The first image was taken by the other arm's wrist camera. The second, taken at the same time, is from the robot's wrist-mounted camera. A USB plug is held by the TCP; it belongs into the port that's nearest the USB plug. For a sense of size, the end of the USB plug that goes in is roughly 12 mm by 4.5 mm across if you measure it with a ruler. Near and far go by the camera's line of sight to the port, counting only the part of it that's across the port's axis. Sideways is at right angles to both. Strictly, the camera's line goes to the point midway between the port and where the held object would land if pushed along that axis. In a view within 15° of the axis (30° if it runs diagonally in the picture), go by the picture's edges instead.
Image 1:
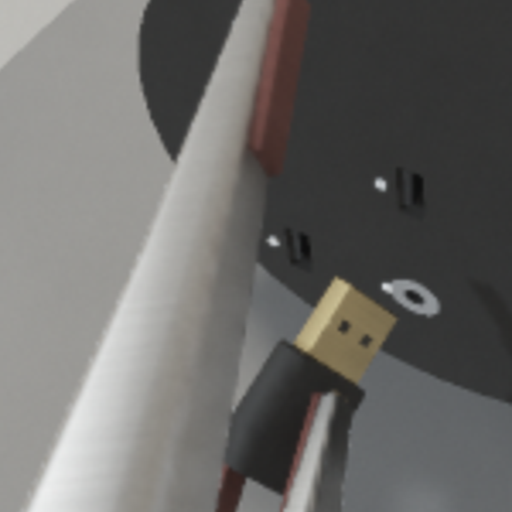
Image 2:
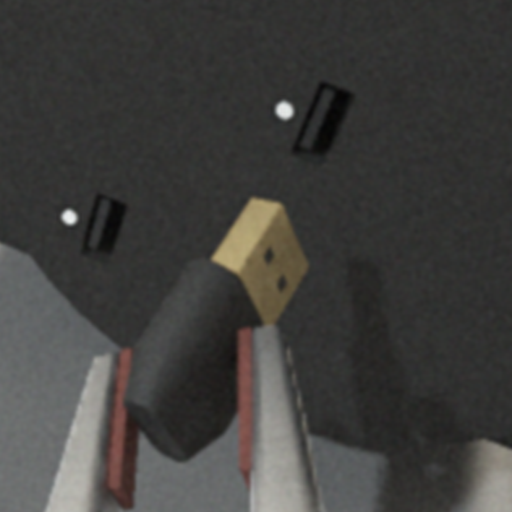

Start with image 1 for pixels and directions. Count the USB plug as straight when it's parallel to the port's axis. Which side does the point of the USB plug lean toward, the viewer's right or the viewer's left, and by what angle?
The viewer's right, 2°
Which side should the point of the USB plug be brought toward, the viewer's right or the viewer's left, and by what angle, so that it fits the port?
The viewer's left, 2°
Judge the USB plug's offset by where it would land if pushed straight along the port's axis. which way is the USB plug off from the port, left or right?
right
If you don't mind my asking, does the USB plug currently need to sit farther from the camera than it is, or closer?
closer
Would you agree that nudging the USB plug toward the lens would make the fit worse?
No
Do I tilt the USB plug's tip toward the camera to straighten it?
No.
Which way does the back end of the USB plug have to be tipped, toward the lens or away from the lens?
Toward the lens
